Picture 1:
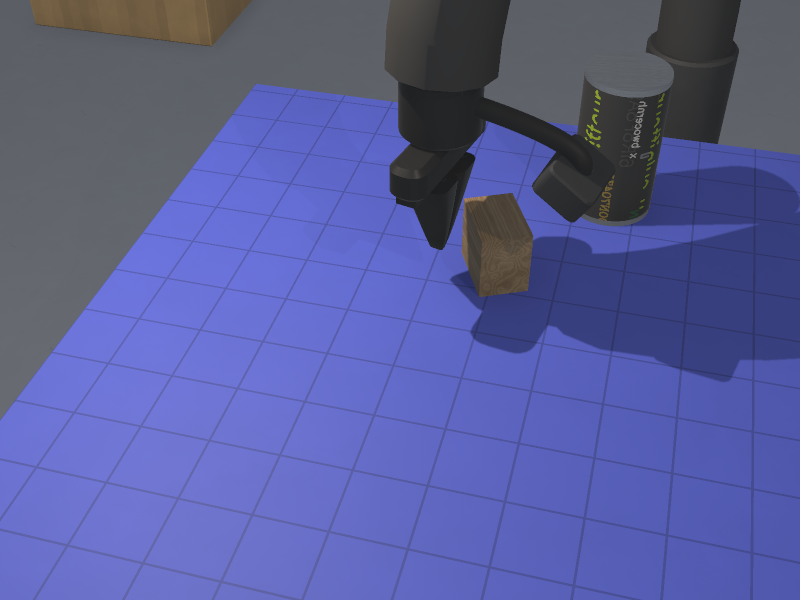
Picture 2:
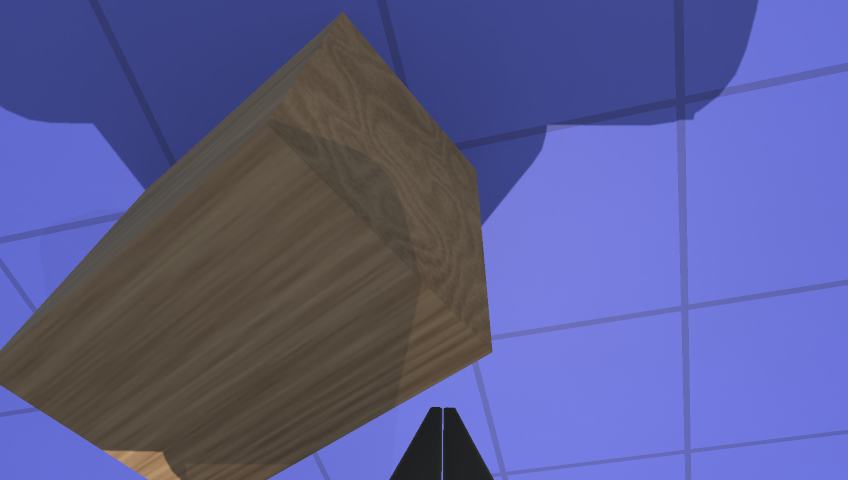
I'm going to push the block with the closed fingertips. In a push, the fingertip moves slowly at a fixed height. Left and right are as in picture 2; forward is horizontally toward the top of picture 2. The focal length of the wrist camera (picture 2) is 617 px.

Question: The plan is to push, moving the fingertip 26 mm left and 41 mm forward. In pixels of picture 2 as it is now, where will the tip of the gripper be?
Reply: (276, 228)

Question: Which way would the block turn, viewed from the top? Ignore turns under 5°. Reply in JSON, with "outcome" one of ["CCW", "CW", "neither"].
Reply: {"outcome": "CCW"}

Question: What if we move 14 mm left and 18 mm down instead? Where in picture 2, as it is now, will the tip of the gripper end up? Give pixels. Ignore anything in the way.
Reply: (377, 355)

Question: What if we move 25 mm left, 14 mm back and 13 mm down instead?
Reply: (327, 417)

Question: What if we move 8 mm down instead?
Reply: (443, 391)

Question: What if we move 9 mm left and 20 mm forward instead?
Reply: (392, 337)
